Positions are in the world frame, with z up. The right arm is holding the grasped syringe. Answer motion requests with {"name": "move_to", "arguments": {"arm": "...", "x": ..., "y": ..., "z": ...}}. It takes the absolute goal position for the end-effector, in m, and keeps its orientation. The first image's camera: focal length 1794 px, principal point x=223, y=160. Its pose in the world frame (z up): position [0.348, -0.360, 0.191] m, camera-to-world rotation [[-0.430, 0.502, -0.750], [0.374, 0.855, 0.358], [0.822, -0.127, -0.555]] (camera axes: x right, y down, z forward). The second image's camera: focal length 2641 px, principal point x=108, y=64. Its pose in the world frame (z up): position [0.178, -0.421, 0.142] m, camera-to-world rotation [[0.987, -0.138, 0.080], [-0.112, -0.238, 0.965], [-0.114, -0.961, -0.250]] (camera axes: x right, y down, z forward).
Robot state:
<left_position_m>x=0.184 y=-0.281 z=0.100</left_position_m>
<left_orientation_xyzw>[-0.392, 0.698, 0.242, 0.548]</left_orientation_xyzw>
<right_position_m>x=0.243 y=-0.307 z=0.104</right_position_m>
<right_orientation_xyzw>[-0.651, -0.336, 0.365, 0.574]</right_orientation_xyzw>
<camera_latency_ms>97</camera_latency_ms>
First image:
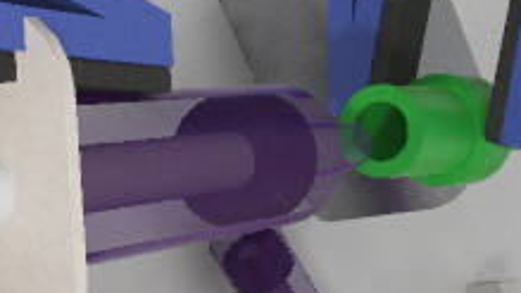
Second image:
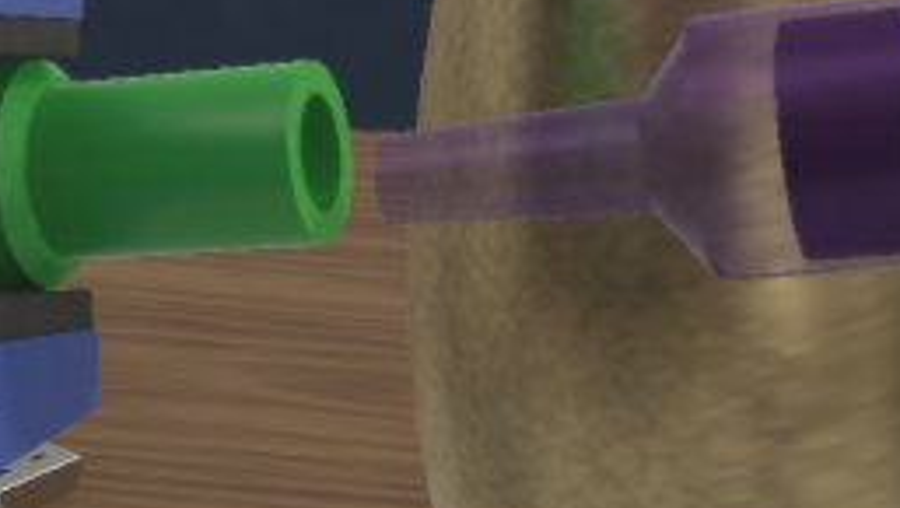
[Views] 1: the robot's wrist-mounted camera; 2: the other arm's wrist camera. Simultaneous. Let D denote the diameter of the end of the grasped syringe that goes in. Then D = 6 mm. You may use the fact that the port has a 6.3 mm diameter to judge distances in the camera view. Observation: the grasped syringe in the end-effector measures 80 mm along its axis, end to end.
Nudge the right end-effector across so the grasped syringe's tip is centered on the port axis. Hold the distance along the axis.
{"name": "move_to", "arguments": {"arm": "right", "x": 0.242, "y": -0.308, "z": 0.106}}
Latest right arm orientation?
[-0.651, -0.336, 0.365, 0.574]
